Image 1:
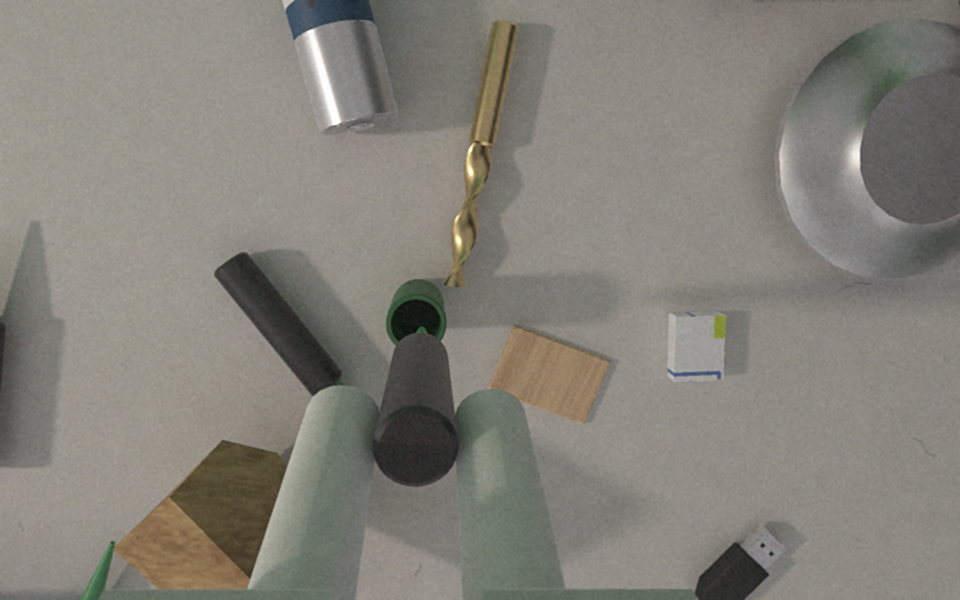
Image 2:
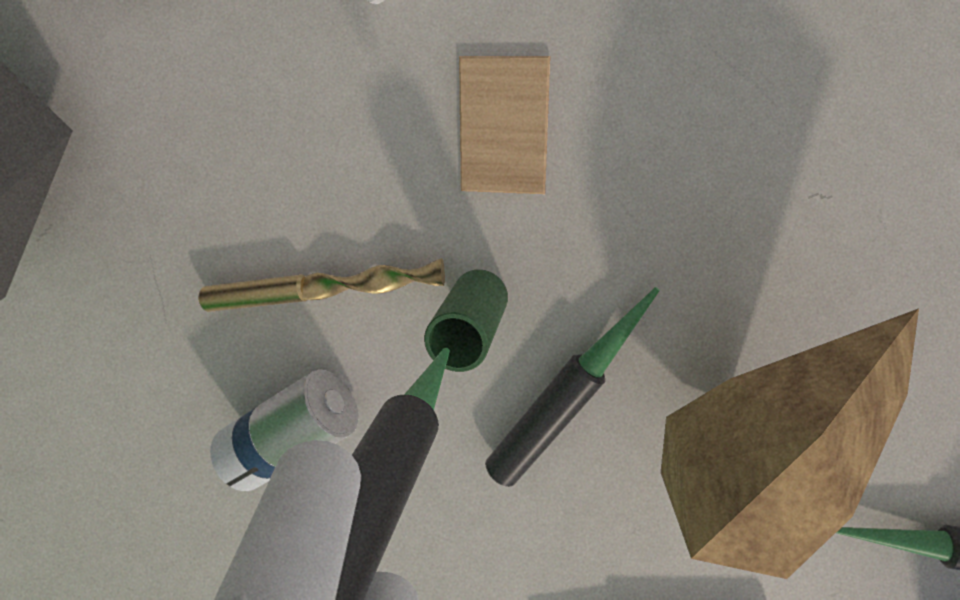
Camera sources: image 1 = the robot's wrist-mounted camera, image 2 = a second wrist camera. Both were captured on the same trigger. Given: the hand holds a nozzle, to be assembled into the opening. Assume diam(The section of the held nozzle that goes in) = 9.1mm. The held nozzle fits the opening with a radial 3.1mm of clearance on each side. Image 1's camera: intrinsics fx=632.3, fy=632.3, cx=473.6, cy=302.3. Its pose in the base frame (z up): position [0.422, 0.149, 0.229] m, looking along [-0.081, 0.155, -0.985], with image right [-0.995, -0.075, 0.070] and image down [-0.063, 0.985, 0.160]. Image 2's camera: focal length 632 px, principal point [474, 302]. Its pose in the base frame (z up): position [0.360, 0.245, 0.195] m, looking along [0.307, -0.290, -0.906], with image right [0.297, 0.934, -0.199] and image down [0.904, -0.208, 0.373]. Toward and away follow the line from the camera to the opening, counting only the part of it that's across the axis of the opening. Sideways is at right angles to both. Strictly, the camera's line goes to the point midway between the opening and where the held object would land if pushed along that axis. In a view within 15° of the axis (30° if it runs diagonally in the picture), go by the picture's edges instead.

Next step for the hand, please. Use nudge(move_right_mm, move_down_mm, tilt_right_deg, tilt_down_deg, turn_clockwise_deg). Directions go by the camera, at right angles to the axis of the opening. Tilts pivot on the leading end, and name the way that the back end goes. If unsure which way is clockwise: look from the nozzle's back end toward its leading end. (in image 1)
nudge(-1.8, -0.1, 0, 0, 0)
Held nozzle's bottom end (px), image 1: [421, 329]
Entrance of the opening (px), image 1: [416, 324]
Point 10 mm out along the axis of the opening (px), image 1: [415, 330]
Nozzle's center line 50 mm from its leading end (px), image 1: [419, 379]
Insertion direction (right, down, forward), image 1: [-0.07, -0.16, 0.98]
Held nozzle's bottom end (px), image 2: [446, 351]
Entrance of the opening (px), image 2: [455, 343]
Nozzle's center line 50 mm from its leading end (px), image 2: [385, 464]
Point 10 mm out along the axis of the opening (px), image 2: [447, 359]
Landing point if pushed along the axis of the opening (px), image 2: [453, 337]
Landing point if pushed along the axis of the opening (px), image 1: [422, 324]
